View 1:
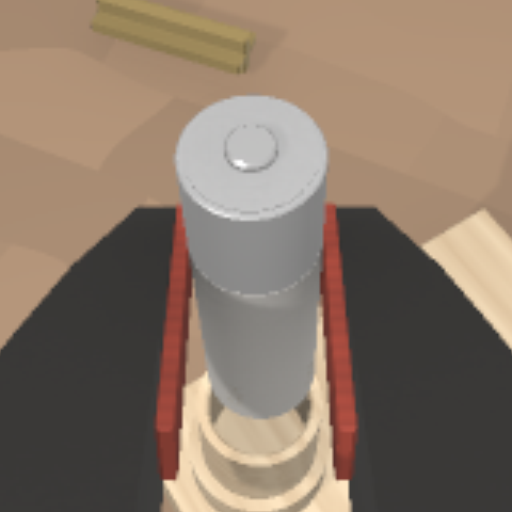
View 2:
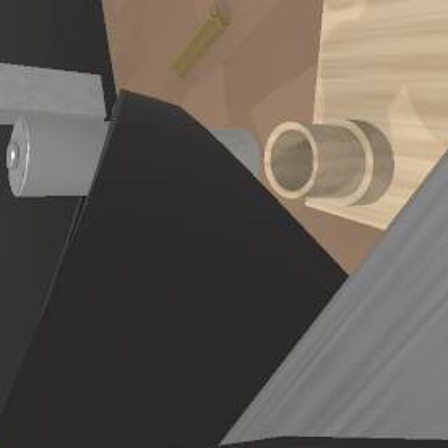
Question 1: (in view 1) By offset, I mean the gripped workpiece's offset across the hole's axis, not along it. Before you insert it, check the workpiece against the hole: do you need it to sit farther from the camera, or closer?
Farther
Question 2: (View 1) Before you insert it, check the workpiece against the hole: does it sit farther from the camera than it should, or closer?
Closer
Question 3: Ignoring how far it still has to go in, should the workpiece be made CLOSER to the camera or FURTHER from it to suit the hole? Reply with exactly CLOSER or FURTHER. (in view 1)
FURTHER
